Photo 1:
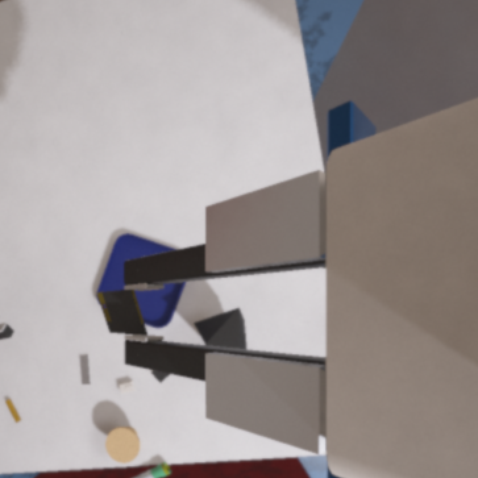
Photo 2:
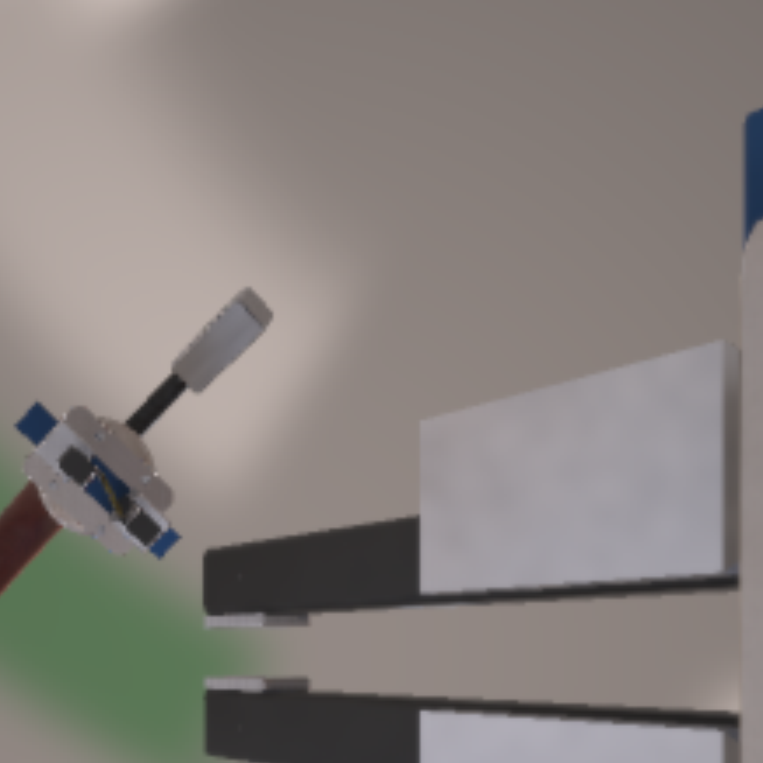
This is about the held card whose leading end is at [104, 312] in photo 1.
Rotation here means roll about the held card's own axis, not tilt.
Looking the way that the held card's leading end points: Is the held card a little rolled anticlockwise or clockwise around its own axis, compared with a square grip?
anticlockwise
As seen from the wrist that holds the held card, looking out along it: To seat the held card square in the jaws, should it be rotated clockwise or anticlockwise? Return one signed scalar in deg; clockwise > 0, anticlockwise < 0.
+21
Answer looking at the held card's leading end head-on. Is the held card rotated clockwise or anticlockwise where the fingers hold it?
clockwise
